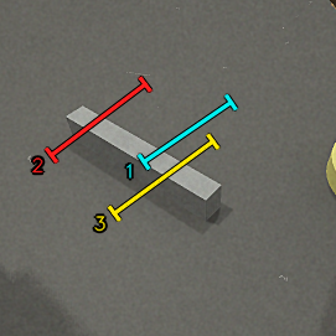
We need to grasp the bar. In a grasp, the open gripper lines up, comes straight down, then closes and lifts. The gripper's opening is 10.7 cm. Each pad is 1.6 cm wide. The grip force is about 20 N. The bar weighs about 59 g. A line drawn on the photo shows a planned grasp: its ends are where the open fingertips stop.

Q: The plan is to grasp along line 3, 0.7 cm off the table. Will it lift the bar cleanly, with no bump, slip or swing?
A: Yes.
